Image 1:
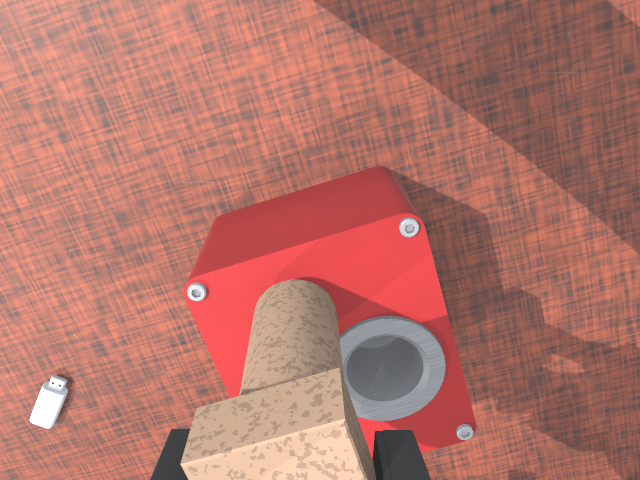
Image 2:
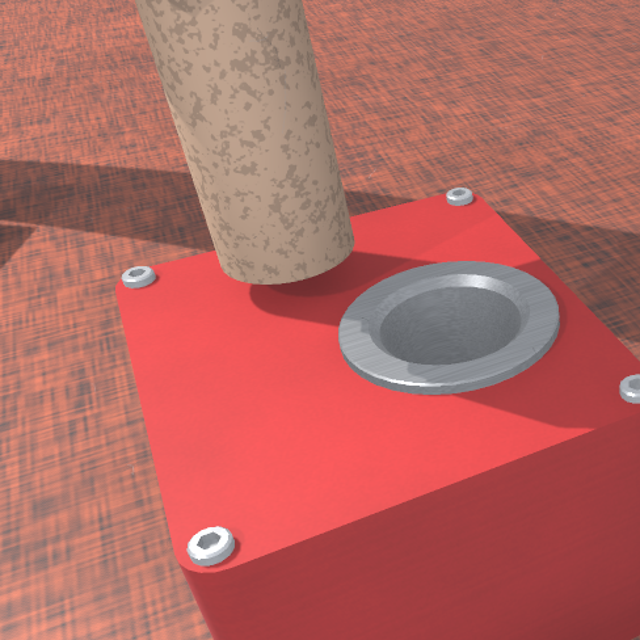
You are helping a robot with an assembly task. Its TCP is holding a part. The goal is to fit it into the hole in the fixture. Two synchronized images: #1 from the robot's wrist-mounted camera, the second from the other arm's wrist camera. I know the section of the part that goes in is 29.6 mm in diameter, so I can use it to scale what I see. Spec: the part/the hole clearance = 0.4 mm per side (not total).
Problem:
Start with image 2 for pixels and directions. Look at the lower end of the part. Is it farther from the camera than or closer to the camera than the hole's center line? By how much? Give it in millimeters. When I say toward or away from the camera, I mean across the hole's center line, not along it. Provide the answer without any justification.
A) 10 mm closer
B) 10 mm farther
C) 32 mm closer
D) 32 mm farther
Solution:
D
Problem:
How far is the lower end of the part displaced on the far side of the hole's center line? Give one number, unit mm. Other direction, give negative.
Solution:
32
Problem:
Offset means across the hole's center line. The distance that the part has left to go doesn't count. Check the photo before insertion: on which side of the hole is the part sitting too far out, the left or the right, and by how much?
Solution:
The left, 31 mm
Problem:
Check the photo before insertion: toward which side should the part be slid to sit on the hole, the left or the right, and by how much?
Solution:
The right, 31 mm
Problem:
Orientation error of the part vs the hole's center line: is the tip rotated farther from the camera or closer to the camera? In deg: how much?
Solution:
Closer, 1°
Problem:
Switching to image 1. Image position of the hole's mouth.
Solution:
[385, 372]
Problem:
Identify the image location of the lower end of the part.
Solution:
[295, 317]
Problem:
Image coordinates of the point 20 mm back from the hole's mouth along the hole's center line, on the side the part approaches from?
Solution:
[393, 405]
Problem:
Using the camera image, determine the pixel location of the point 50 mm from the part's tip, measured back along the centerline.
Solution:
[292, 404]
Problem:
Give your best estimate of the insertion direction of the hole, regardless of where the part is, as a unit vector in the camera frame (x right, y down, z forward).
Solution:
[-0.03, -0.36, 0.93]
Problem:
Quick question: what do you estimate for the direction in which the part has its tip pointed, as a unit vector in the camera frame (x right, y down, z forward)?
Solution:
[-0.03, -0.35, 0.94]
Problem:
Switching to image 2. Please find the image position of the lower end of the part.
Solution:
[288, 250]
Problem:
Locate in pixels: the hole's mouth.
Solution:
[449, 316]
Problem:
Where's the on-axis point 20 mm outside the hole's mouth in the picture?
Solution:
[437, 234]
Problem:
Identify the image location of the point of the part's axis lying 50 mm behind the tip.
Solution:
[228, 28]
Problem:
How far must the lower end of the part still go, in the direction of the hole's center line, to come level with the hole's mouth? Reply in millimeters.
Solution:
5 mm
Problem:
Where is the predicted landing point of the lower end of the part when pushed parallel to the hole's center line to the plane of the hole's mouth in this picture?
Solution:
[293, 269]
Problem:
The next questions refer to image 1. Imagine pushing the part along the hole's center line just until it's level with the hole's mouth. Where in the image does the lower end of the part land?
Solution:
[295, 310]
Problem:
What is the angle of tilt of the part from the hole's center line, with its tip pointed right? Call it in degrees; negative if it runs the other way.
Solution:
0
